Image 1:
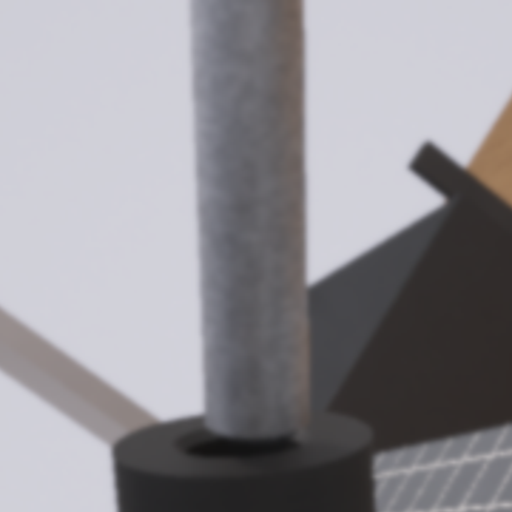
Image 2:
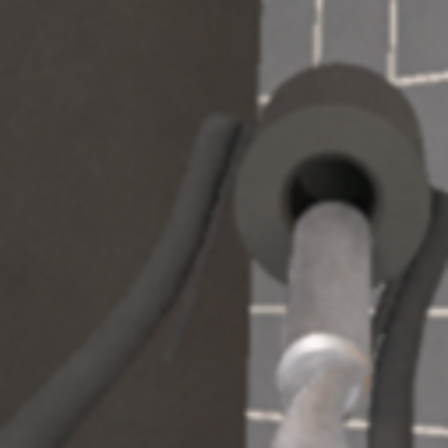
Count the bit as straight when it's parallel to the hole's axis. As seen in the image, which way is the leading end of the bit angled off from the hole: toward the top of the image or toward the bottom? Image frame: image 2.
top

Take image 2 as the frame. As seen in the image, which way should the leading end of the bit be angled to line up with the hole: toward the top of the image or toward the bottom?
bottom

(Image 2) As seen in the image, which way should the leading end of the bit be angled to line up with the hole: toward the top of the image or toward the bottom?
bottom

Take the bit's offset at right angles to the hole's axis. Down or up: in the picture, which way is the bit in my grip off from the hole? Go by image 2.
down
